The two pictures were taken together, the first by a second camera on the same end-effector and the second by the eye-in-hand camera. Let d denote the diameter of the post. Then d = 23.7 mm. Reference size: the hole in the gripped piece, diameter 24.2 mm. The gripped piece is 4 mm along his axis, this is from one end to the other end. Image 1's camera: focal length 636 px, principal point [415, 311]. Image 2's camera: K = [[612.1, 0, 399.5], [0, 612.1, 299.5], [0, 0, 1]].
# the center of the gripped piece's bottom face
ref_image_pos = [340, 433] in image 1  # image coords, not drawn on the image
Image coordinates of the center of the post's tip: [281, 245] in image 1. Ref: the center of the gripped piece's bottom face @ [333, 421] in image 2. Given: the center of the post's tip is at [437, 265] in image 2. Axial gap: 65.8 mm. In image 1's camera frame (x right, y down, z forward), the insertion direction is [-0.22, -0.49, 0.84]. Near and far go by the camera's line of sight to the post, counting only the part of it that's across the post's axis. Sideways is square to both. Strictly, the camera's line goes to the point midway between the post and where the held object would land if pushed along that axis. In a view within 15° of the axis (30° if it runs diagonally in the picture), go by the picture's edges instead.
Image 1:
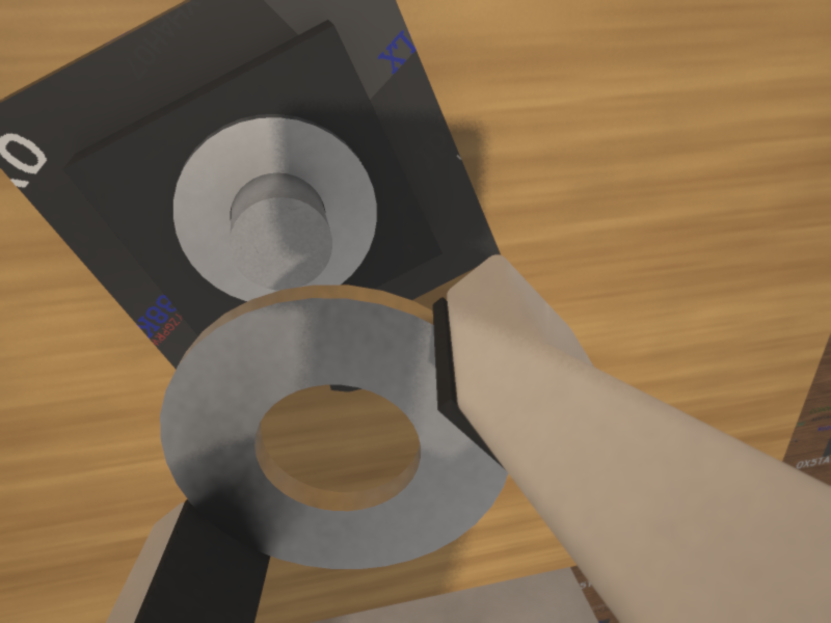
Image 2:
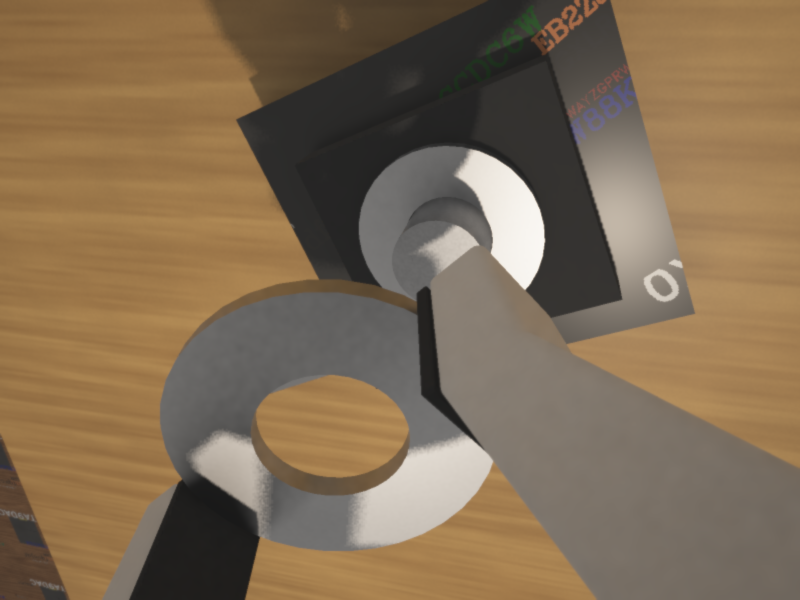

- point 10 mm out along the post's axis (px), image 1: [284, 263]
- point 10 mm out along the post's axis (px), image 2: [430, 283]
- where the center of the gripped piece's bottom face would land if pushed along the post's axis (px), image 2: [416, 254]
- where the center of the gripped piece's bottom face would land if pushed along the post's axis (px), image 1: [306, 253]
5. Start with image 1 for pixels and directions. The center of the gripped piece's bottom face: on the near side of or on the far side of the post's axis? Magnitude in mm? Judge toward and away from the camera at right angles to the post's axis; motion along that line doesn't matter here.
far side, 2.8 mm
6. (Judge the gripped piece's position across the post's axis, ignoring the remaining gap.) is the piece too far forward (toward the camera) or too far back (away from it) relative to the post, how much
too far back, 2.8 mm
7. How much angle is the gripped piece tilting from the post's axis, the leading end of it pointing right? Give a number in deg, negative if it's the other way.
13
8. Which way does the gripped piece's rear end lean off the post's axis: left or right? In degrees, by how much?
left, 13°
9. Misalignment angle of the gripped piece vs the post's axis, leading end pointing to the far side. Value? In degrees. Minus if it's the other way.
1
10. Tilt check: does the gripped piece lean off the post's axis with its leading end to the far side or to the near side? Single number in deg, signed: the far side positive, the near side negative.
1
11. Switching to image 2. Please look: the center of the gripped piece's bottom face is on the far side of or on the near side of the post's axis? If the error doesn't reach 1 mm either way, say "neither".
neither
